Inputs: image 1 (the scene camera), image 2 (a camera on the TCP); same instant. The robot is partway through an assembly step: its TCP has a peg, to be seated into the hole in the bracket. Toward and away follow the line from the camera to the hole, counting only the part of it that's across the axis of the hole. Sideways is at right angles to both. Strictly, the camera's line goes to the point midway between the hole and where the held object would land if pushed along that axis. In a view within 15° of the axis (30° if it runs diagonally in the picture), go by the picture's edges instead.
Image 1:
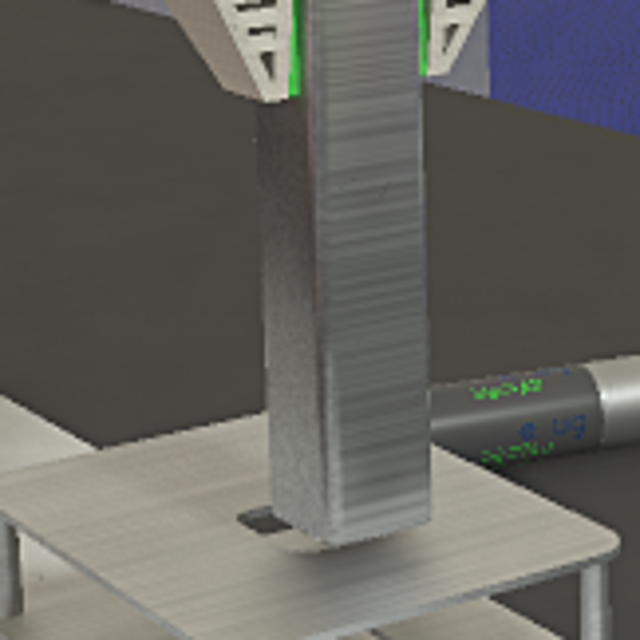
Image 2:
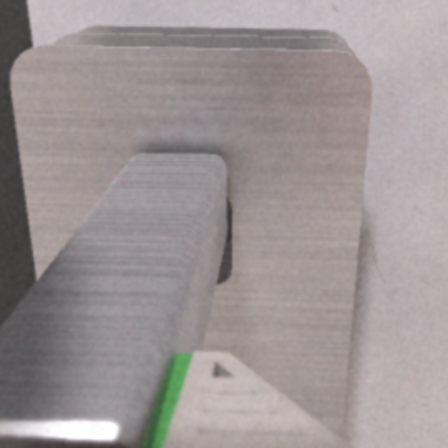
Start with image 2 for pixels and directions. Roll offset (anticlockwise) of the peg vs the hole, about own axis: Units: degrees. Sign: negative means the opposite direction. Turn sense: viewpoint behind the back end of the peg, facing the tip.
1
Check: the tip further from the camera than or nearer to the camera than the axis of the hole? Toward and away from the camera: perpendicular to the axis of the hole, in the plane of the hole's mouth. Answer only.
Nearer
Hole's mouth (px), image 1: (323, 519)
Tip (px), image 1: (352, 519)
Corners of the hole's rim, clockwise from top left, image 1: (227, 515), (348, 485), (420, 523), (296, 556)
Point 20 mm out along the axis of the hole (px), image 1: (318, 409)
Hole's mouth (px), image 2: (180, 238)
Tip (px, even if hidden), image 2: (179, 198)
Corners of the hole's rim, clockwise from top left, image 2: (126, 187), (232, 190), (231, 285), (132, 282)
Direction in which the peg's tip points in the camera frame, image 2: [0.05, -0.42, 0.90]
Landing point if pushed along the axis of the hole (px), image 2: (181, 193)
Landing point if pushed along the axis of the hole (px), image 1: (353, 538)
